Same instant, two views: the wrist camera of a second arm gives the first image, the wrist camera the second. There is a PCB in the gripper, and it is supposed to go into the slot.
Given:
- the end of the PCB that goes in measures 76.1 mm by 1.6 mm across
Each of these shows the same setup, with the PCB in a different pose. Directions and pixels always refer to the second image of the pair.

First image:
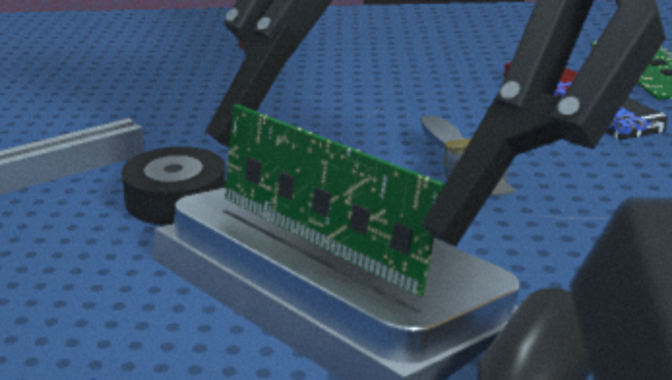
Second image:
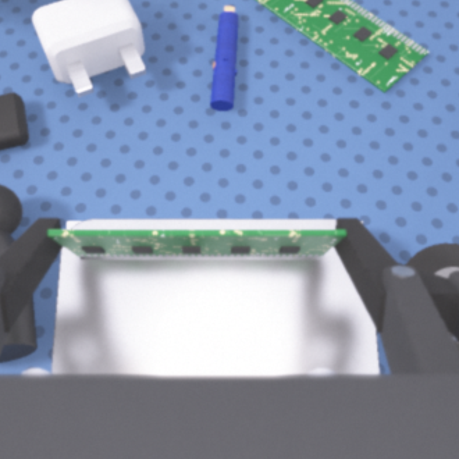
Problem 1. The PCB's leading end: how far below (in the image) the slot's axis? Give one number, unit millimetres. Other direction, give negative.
0.1
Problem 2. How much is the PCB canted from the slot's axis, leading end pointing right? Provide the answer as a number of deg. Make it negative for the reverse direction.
0
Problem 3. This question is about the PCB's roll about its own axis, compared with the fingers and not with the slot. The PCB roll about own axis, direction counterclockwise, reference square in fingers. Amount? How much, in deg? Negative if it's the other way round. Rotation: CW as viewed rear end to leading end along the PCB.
0
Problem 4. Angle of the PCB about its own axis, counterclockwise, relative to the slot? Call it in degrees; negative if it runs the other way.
0

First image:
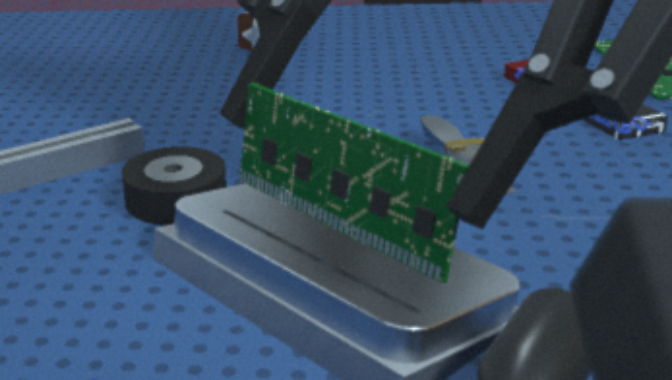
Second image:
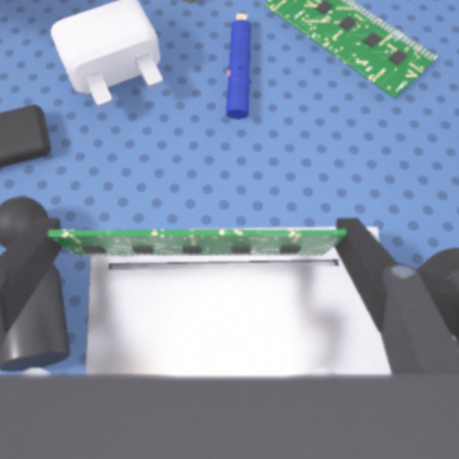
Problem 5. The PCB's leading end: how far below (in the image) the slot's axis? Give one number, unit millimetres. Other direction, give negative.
-1.7
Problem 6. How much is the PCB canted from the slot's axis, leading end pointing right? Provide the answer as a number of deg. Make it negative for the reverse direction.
1
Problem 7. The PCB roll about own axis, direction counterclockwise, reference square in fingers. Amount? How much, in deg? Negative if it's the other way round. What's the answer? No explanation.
0
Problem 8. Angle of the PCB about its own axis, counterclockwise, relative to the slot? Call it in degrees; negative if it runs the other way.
-1
